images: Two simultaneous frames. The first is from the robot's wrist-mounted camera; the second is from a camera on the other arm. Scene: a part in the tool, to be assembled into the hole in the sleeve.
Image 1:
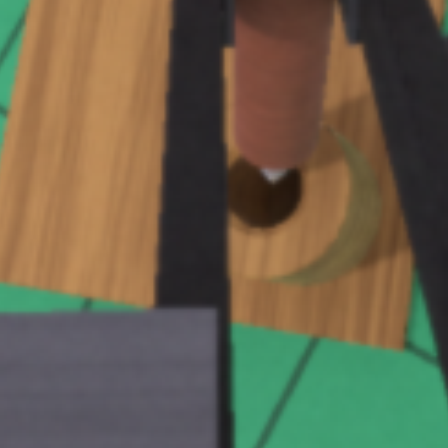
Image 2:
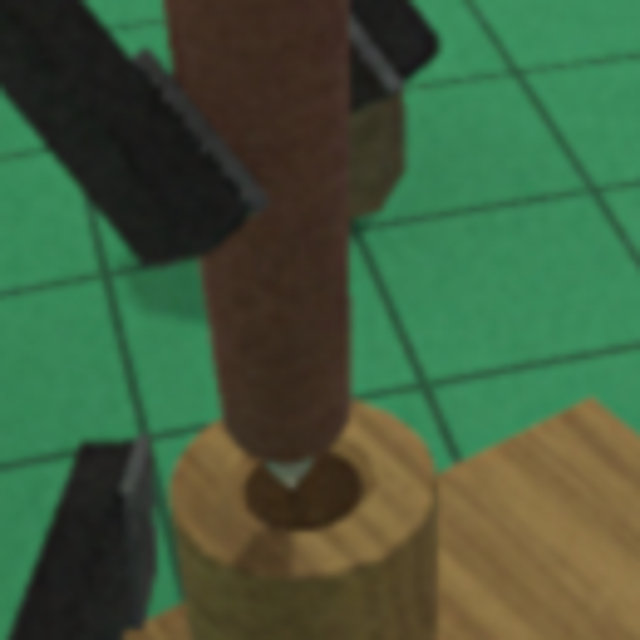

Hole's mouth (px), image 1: (261, 186)
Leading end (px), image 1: (273, 177)
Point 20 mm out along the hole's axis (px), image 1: (232, 173)
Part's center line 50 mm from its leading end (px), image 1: (282, 28)
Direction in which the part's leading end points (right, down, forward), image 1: [0.01, 0.53, 0.85]
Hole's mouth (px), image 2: (302, 480)
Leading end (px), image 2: (291, 480)
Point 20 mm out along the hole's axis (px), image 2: (292, 340)
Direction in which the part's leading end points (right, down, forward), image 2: [0.01, 0.41, 0.91]
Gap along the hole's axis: 2.4 mm
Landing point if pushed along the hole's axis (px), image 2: (292, 496)
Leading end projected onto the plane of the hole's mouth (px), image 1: (276, 179)
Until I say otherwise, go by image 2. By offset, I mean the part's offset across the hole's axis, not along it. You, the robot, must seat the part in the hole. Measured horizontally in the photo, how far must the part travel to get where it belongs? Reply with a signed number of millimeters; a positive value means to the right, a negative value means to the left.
+1.3 mm
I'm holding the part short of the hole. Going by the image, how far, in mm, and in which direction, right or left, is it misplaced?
1.3 mm, left
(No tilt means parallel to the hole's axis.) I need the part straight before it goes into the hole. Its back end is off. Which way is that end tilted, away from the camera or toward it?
Toward the camera.
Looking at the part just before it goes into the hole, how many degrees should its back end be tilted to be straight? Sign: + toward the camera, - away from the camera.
-21.9°
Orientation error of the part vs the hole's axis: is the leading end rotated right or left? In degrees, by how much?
Left, 0.3°
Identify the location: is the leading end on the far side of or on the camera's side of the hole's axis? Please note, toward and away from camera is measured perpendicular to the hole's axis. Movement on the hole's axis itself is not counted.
Camera's side
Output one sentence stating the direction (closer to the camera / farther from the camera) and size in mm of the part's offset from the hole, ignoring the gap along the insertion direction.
The part is 2.6 mm closer to the camera.
